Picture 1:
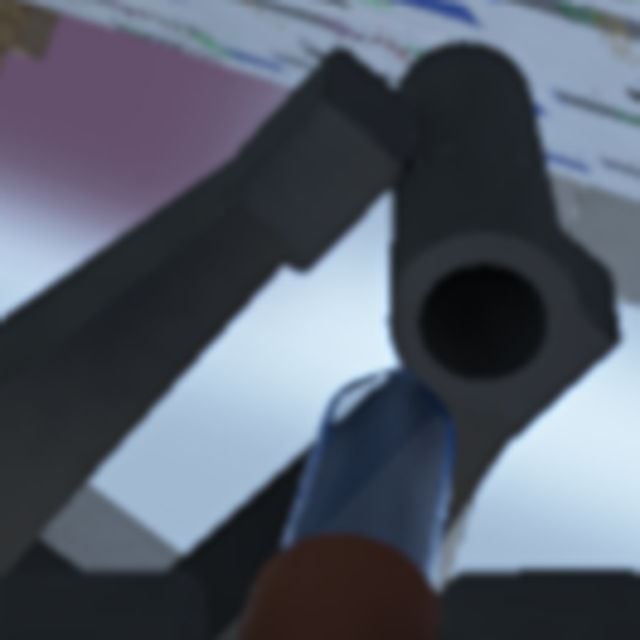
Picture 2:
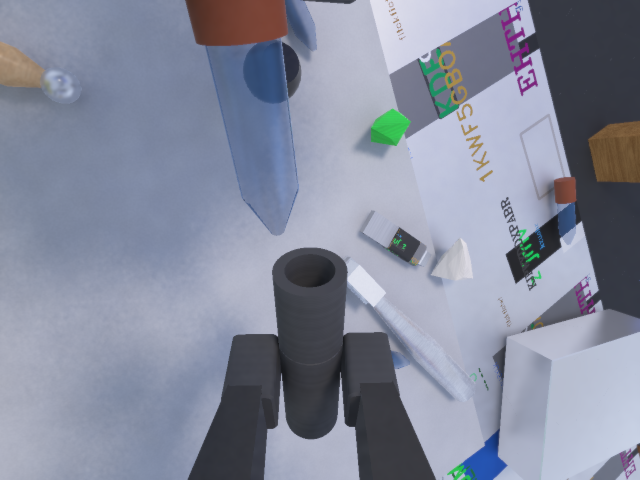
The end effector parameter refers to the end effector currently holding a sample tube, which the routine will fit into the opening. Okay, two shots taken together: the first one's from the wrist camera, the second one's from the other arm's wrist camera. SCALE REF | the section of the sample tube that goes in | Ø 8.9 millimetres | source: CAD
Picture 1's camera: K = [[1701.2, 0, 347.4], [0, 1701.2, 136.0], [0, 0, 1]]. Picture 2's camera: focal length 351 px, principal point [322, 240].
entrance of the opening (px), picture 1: [483, 322]
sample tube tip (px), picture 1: [399, 379]
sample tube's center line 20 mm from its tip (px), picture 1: [365, 534]
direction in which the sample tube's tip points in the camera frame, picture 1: [0.13, -0.32, 0.94]
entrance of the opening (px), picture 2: [310, 269]
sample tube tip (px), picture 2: [277, 231]
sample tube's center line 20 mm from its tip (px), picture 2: [255, 110]
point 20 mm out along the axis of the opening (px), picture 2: [308, 174]
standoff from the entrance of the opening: 11 mm
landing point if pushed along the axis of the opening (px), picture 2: [281, 282]
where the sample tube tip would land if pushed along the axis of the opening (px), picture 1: [400, 310]
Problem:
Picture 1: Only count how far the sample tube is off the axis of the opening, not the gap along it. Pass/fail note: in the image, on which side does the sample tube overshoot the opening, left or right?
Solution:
Left
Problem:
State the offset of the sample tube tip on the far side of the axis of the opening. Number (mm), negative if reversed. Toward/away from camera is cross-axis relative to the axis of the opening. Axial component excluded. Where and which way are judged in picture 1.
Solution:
-1
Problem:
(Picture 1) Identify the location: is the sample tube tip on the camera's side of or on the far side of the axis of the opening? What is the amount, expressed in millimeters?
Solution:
1 mm to the camera's side
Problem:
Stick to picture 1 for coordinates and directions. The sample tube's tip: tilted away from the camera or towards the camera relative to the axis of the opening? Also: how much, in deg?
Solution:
1° away
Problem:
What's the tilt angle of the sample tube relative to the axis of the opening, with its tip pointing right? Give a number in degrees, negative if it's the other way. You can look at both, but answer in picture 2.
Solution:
5
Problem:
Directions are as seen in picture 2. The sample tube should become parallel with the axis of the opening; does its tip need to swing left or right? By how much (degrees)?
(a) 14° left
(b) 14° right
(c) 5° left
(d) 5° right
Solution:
c
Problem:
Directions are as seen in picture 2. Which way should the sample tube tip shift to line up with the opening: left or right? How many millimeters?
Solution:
5 mm right
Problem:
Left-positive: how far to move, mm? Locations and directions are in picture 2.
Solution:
-5 mm
